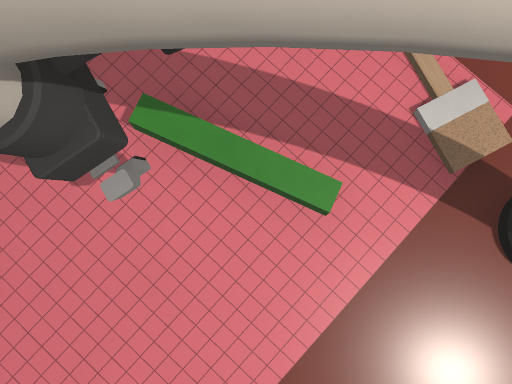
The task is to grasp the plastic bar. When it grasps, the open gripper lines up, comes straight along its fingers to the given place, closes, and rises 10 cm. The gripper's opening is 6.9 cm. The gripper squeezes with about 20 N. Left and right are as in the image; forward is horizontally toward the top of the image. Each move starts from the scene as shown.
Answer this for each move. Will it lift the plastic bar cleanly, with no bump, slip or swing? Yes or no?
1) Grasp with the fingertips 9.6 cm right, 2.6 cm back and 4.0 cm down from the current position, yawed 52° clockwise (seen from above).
Yes
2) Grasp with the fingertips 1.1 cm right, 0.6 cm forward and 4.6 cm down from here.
No
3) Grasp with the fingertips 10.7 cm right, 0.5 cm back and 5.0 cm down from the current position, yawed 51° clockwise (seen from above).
Yes
